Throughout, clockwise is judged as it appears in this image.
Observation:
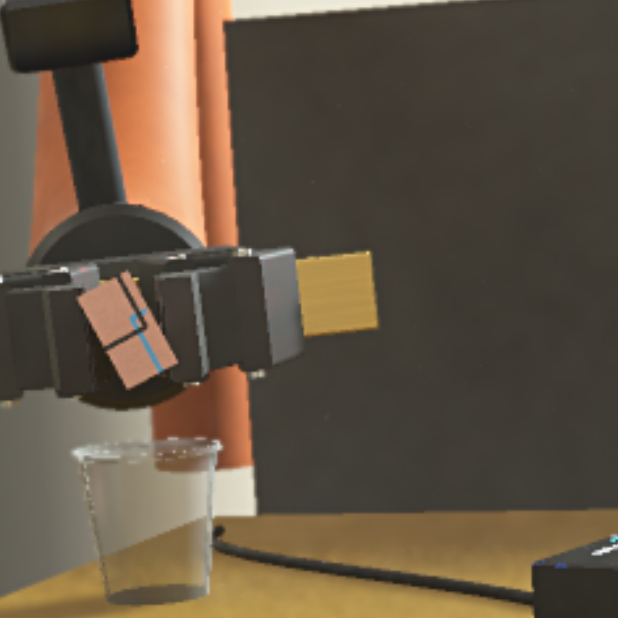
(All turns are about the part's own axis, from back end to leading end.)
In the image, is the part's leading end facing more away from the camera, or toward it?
Toward

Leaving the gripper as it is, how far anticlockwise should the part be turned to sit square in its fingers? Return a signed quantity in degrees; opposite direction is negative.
-22

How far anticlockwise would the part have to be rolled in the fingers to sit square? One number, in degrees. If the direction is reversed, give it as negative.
-22
